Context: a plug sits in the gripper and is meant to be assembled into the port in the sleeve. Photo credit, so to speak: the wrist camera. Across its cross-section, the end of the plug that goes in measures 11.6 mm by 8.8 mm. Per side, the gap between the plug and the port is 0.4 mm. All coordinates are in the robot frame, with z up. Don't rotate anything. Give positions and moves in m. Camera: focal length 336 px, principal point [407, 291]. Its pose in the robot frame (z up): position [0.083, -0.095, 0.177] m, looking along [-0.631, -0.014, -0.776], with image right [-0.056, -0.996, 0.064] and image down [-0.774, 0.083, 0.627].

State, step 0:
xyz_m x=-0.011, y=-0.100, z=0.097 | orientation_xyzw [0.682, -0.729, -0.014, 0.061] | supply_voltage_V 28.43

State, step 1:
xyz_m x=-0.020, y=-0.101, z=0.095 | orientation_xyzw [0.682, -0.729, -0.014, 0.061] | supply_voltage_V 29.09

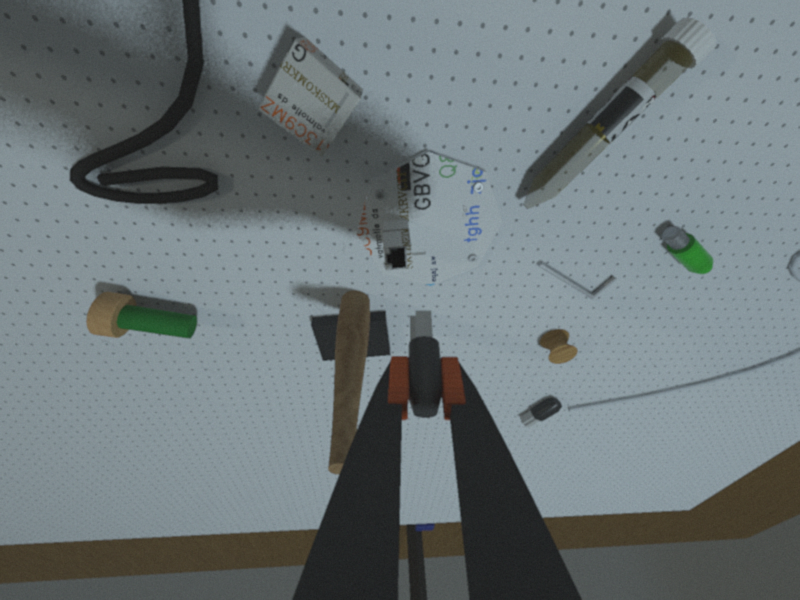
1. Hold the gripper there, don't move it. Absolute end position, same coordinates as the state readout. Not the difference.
x=-0.020, y=-0.101, z=0.095
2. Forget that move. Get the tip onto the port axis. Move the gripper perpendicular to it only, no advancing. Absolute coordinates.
x=-0.015, y=-0.093, z=0.095
